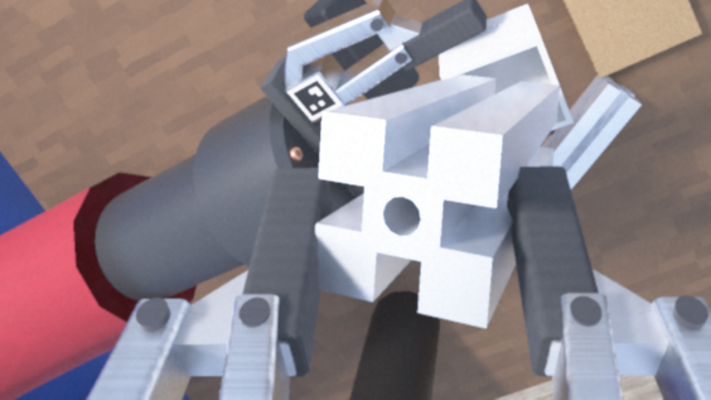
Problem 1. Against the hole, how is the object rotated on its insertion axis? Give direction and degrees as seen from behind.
Clockwise 24°

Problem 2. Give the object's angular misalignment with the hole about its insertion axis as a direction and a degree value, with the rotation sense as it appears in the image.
clockwise 24 deg

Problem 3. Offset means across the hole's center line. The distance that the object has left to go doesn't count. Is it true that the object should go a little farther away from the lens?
Yes

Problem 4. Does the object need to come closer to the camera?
No.

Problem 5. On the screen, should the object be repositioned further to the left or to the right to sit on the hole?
It should be repositioned further to the right.

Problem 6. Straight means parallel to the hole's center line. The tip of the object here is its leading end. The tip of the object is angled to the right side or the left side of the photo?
It is angled to the right side.

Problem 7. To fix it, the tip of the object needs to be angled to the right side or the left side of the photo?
It needs to be angled to the left side.

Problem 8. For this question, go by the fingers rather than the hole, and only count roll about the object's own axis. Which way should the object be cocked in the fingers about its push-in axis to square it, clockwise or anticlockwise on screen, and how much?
anticlockwise, 5°

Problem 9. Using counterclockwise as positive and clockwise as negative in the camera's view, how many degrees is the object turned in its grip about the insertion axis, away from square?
-5°

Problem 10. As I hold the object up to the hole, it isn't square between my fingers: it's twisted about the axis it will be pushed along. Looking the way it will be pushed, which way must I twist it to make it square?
Counterclockwise

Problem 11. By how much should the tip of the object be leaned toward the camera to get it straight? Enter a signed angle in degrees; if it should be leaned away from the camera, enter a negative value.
28°

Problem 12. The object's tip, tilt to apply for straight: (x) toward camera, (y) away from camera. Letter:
x
